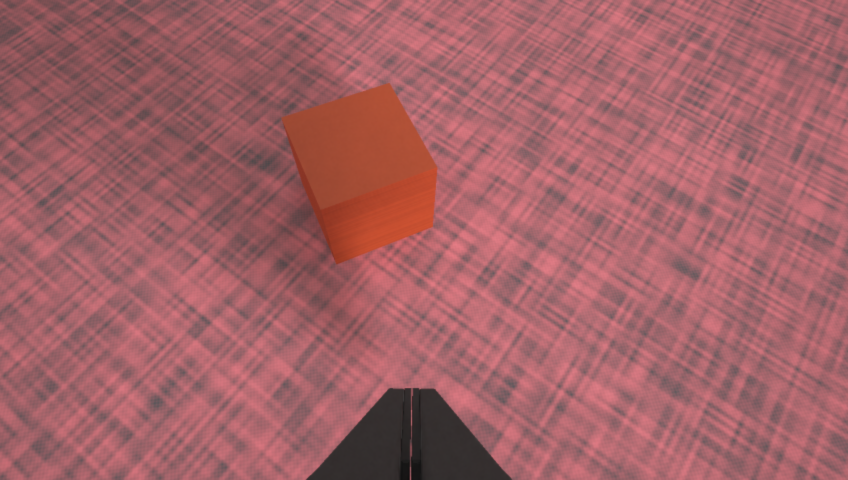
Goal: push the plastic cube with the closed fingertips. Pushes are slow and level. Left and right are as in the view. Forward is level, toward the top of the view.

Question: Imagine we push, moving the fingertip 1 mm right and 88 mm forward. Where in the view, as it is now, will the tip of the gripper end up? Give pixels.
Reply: (416, 145)

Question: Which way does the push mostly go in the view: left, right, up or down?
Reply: up

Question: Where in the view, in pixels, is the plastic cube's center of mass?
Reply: (362, 176)

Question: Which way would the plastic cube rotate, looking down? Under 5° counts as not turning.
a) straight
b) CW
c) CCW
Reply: c

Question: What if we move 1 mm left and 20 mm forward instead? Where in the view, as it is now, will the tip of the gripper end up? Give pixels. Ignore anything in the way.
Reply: (407, 339)

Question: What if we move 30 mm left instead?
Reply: (299, 412)

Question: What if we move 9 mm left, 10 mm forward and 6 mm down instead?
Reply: (380, 379)

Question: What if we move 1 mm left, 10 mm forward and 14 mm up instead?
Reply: (409, 363)
